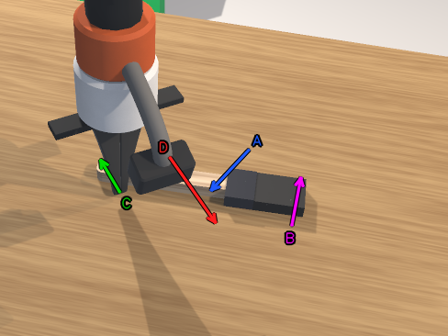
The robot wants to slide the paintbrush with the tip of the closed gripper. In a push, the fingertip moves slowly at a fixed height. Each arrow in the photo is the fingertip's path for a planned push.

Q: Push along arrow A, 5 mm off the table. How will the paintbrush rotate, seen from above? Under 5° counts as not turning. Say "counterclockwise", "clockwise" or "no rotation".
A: no rotation
